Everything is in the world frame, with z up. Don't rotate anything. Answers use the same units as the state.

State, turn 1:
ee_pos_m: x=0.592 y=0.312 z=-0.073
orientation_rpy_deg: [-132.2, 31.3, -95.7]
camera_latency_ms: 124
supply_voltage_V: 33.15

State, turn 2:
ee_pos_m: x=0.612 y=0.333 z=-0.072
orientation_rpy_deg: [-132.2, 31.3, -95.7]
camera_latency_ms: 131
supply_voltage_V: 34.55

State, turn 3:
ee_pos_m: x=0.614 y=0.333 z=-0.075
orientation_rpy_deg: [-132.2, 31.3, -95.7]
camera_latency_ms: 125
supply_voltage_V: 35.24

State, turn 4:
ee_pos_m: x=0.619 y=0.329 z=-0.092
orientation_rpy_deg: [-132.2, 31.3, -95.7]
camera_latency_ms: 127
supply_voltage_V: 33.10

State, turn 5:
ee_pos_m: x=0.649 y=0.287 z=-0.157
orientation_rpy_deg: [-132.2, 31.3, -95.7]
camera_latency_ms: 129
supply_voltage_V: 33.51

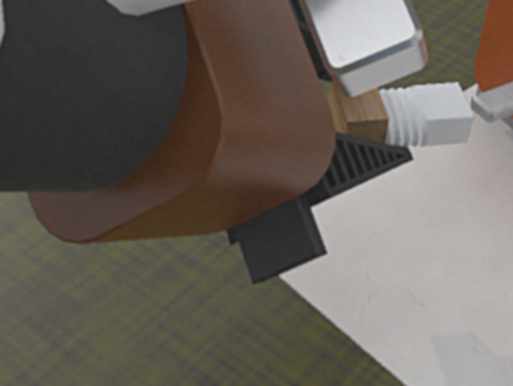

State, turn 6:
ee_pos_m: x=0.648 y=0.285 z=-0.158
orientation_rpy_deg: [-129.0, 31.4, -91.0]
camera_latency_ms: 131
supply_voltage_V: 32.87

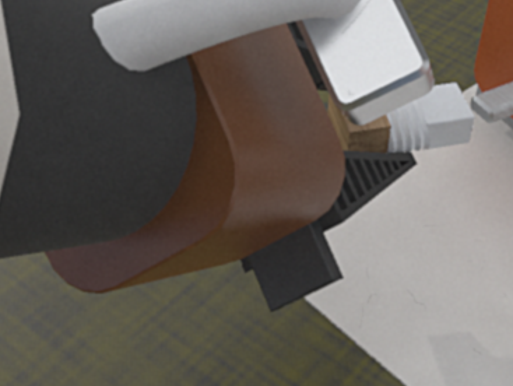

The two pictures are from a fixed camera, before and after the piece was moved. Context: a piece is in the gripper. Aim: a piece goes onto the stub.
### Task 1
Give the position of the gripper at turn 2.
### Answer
x=0.612 y=0.333 z=-0.072
